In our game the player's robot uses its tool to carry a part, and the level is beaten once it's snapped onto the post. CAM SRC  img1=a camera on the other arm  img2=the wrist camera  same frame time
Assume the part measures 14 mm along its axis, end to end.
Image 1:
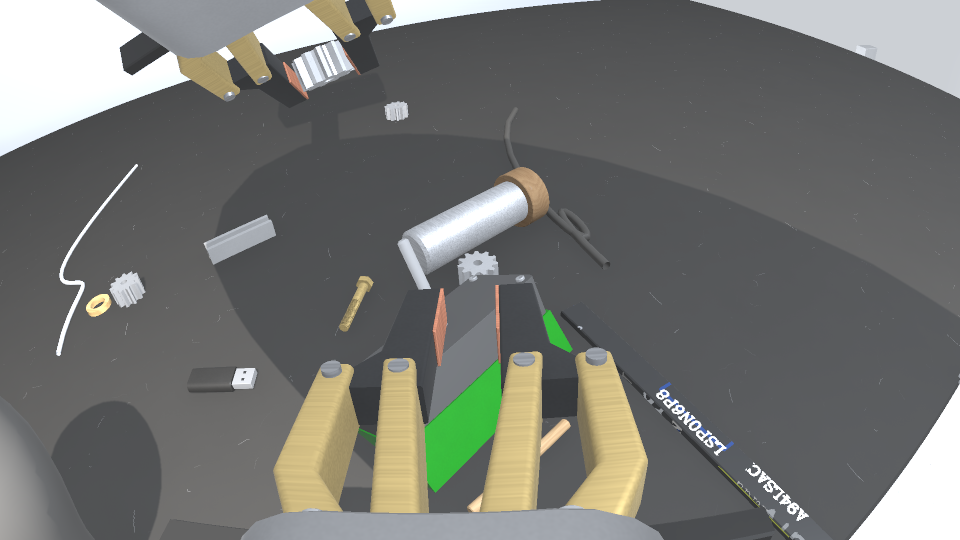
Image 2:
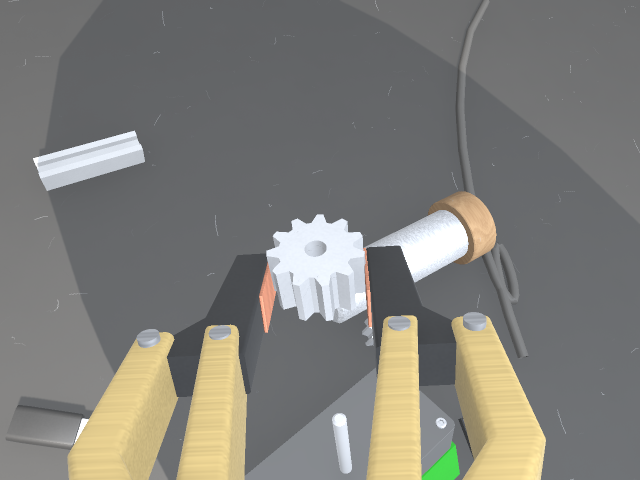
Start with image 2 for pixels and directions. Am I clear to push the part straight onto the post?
Yes. It's lined up and straight, so guide it straight on.
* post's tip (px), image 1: (402, 240)
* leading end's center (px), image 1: (329, 79)
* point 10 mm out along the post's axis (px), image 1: (393, 220)
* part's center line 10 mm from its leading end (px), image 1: (321, 59)
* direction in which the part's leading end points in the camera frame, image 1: [0.37, 0.86, 0.34]
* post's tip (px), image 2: (339, 418)
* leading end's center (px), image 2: (320, 283)
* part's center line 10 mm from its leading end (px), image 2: (317, 259)
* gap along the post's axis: 80.3 mm
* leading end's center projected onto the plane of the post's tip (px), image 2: (339, 418)
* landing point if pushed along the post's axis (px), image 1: (402, 240)
